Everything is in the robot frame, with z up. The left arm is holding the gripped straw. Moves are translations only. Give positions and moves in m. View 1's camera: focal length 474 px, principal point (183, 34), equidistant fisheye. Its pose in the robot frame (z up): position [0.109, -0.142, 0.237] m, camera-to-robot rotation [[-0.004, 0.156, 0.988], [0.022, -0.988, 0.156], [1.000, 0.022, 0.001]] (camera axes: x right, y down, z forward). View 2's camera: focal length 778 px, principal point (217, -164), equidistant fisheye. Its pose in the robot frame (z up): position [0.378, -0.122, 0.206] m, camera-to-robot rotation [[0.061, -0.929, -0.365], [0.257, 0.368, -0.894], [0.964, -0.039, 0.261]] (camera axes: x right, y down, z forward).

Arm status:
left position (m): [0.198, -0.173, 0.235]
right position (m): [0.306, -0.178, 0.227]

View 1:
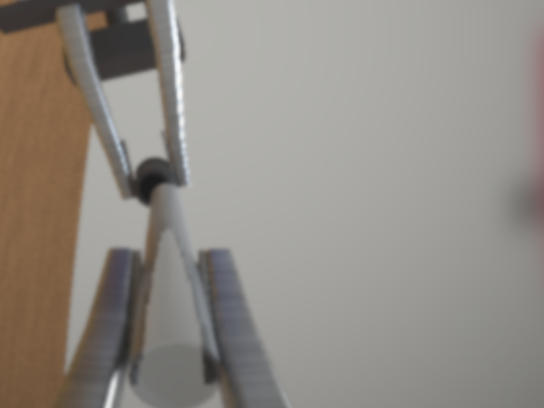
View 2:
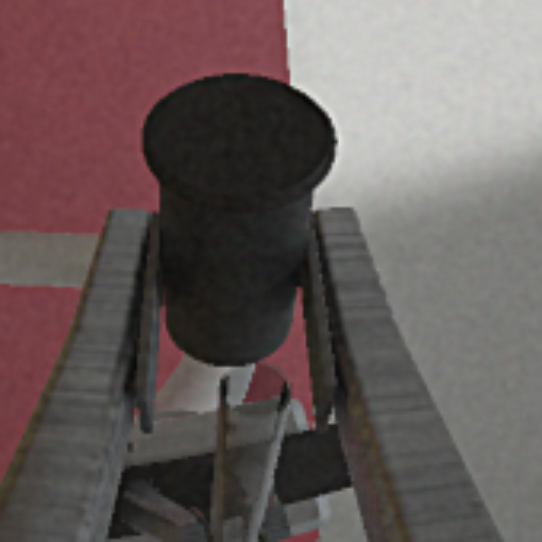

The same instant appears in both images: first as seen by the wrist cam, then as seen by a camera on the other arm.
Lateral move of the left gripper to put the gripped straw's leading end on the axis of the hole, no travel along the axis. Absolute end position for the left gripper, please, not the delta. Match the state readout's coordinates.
[0.198, -0.173, 0.230]
